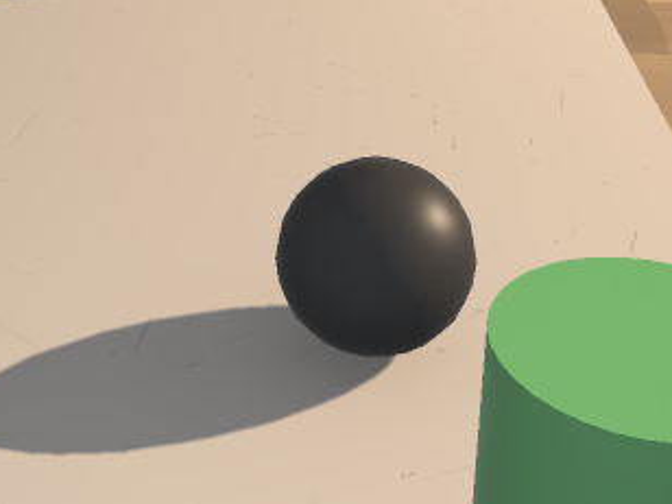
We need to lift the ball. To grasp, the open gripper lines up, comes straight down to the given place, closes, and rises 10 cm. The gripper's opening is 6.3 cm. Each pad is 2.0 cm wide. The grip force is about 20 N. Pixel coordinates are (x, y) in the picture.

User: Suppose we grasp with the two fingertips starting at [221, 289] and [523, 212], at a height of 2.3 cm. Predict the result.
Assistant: It's held firmly, and lifts cleanly.
